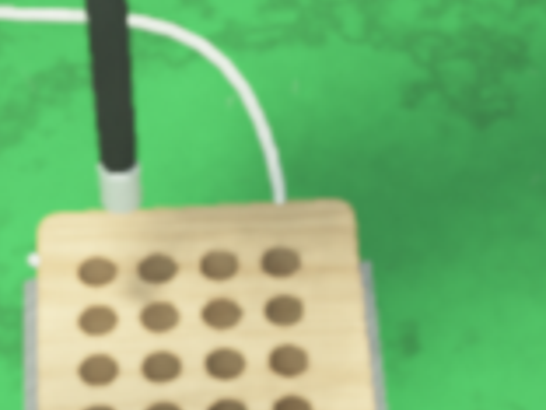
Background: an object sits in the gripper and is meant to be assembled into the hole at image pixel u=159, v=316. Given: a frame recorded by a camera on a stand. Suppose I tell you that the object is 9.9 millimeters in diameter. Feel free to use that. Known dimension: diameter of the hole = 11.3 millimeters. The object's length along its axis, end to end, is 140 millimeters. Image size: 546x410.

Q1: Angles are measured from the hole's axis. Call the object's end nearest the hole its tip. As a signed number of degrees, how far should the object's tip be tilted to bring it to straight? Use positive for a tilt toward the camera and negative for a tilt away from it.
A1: -2°
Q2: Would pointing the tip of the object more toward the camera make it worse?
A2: Yes
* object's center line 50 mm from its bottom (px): (109, 41)
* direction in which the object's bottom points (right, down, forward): [0.04, 0.52, 0.85]
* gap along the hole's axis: 43 mm
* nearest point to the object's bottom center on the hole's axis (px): (151, 206)
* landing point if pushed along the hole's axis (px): (132, 312)
